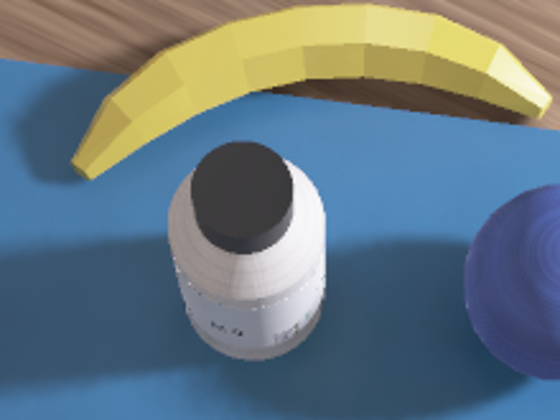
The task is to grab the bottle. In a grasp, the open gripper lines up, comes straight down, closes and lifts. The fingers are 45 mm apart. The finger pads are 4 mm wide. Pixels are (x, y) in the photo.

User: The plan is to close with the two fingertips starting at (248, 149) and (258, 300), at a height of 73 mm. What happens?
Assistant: It's held firmly, and lifts cleanly.
